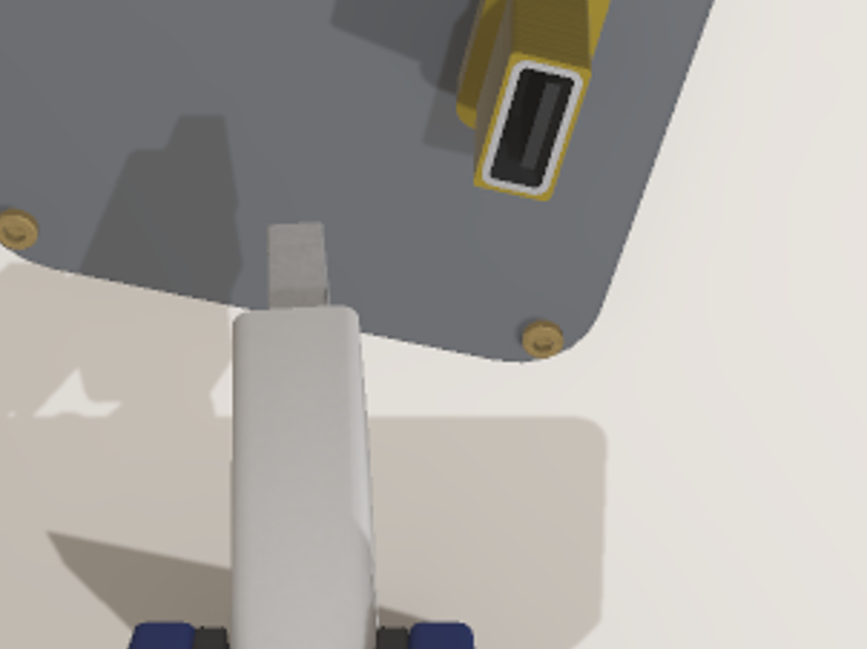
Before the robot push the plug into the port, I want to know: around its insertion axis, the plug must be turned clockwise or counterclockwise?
Clockwise

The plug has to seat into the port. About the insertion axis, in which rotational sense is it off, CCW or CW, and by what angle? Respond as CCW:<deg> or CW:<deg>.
CCW:15

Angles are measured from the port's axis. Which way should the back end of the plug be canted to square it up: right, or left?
It should be canted left.

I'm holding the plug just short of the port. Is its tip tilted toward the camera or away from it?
Toward the camera.

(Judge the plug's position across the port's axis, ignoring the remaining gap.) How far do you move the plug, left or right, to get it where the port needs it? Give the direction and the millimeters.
19.4 mm right

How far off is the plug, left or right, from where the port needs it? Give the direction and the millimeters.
19.4 mm left

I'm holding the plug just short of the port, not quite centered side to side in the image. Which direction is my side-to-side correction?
Rightward.
